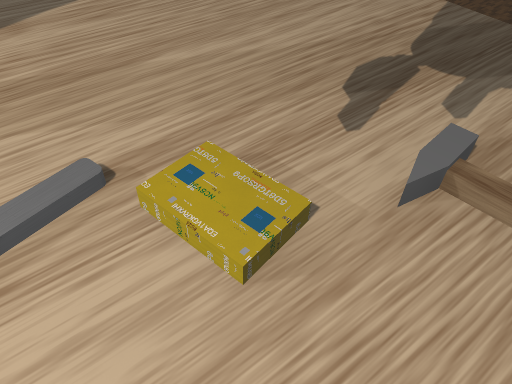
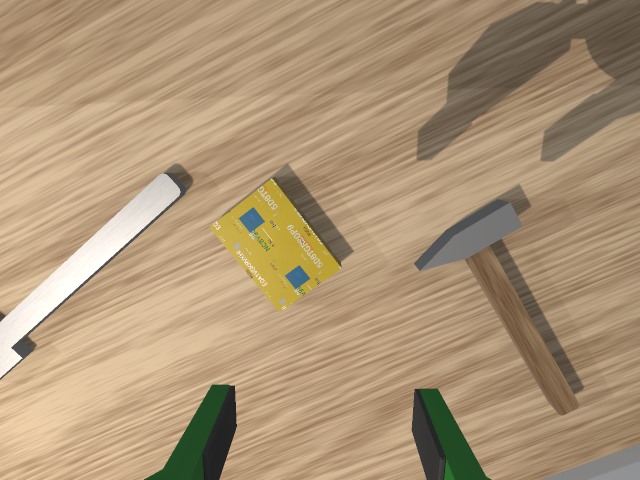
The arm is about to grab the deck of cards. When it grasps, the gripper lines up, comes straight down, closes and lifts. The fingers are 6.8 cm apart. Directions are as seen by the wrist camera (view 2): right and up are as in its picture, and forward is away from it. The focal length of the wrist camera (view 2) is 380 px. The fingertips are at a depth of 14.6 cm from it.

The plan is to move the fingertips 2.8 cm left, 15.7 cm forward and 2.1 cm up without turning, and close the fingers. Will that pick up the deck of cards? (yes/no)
no

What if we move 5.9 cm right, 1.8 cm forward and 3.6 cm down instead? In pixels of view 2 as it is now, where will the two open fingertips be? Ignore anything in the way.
(381, 470) and (540, 474)

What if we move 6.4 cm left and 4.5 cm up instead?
(71, 290) and (247, 293)

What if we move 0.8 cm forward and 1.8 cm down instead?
(240, 440) and (407, 444)

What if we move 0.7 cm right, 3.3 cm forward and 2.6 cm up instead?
(265, 320) and (409, 322)
